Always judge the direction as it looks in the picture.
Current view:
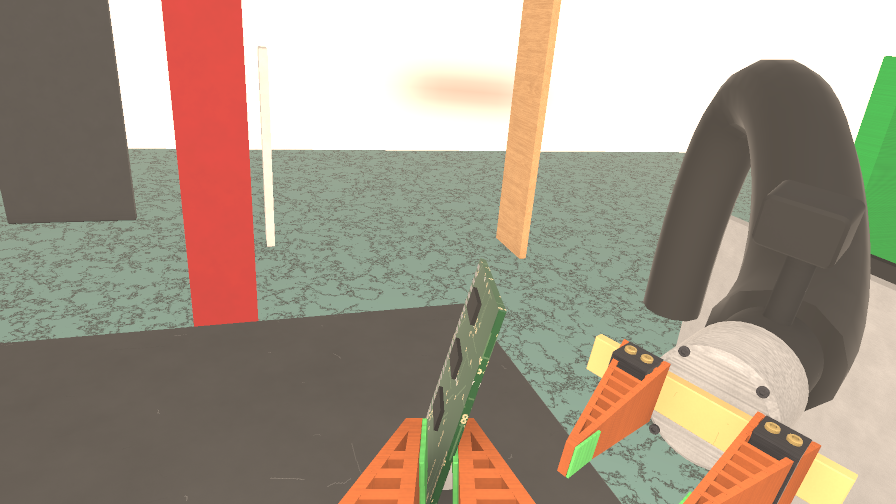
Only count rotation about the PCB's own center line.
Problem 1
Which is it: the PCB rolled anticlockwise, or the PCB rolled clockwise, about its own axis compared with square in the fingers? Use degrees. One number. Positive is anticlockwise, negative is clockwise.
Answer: -18
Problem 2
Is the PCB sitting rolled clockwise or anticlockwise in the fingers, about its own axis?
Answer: Clockwise
